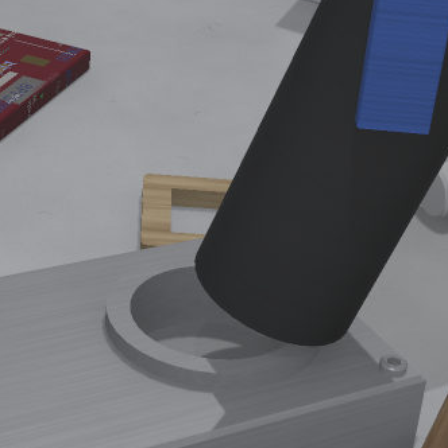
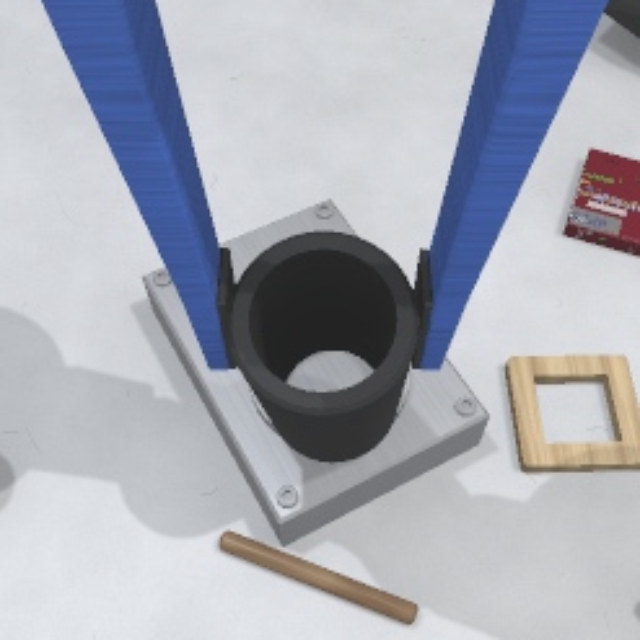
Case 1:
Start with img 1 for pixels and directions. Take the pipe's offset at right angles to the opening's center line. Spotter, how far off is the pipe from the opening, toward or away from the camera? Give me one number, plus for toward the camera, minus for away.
-1.9 mm
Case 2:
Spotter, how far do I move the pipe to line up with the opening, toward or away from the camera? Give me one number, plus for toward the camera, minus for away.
+1.9 mm
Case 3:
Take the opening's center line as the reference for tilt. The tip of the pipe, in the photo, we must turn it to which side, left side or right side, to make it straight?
right
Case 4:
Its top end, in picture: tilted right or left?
right
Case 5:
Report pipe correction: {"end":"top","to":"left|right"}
{"end":"top","to":"left"}
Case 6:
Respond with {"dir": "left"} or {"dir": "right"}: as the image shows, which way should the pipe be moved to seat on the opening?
{"dir": "left"}
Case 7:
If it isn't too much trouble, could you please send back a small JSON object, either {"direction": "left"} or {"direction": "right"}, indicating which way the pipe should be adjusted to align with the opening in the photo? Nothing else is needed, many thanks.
{"direction": "left"}
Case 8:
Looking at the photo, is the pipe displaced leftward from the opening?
No
